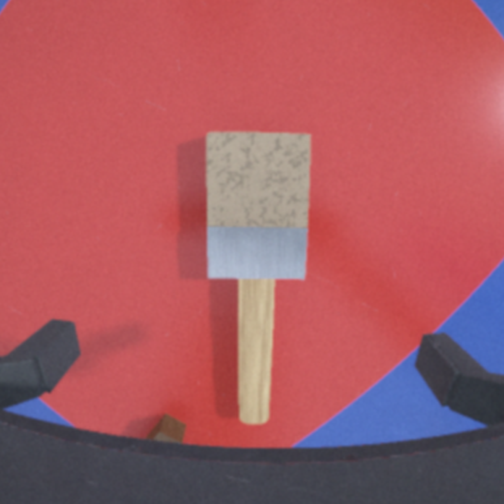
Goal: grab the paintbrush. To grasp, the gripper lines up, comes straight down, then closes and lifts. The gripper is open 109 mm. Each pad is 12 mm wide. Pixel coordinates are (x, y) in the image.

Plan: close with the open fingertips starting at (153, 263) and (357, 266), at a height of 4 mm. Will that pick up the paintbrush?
Yes
